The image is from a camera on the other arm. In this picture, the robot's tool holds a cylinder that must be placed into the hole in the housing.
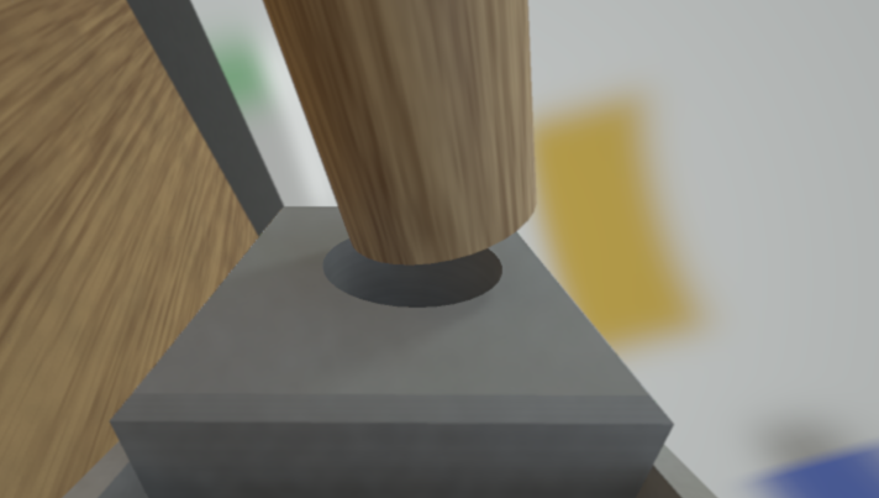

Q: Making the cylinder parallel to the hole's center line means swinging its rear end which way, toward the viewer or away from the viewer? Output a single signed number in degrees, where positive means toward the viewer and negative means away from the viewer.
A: -8
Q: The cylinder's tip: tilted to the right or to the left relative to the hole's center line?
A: right
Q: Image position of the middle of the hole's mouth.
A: (411, 259)
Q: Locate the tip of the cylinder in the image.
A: (437, 211)
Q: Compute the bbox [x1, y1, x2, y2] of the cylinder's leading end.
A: [349, 172, 536, 264]
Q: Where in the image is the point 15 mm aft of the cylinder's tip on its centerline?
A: (419, 121)
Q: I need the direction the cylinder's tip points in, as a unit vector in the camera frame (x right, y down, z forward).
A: [0.26, 0.79, 0.55]
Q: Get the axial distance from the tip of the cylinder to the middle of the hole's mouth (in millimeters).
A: 9.2
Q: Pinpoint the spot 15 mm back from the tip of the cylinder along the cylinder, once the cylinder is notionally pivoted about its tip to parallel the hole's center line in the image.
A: (443, 116)
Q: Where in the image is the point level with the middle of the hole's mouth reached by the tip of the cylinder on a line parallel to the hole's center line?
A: (434, 260)
